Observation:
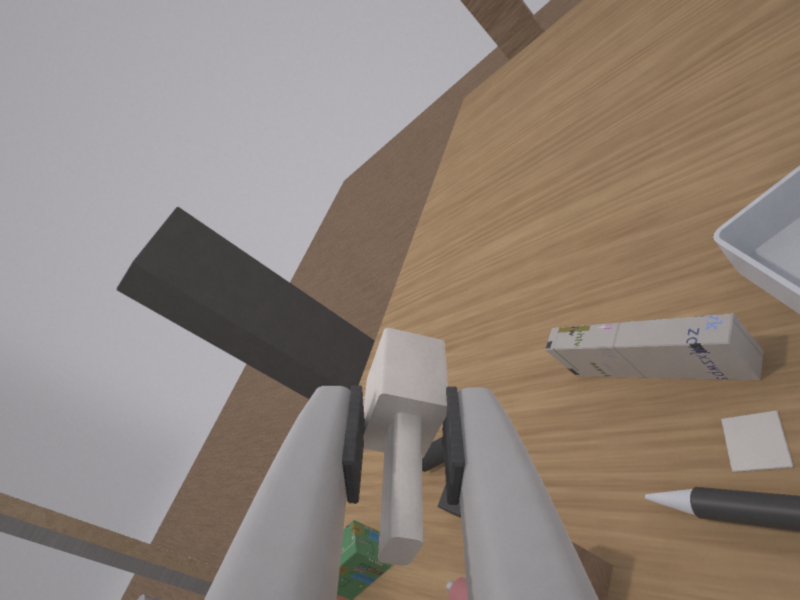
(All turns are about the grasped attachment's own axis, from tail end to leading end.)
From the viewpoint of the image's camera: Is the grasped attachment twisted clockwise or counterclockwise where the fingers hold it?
clockwise

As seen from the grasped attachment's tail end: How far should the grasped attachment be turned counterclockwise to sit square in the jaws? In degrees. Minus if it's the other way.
16

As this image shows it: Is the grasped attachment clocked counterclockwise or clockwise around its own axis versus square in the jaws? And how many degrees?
16 degrees clockwise
